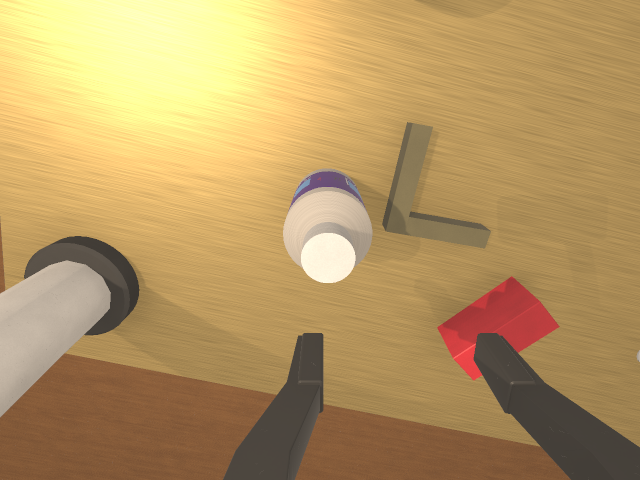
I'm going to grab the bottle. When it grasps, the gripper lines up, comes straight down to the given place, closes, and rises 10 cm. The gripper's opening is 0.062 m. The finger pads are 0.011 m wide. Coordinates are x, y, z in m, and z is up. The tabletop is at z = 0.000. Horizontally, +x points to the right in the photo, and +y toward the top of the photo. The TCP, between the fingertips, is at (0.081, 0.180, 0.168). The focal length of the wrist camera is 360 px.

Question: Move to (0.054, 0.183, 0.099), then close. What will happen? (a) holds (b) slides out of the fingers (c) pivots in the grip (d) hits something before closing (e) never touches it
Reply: b

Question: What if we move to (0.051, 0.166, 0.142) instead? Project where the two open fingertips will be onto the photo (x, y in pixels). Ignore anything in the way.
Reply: (263, 338) and (389, 338)

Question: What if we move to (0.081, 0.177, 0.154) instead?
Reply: (323, 333) and (461, 333)

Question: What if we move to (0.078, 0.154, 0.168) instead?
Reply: (316, 396) and (459, 396)

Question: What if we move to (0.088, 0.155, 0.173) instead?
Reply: (339, 403) and (487, 404)

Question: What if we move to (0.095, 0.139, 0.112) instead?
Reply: (347, 347) and (452, 347)

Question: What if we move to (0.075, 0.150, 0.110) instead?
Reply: (313, 328) and (418, 328)

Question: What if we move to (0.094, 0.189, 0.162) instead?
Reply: (356, 320) and (505, 320)

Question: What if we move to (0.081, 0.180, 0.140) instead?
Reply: (323, 311) and (452, 311)
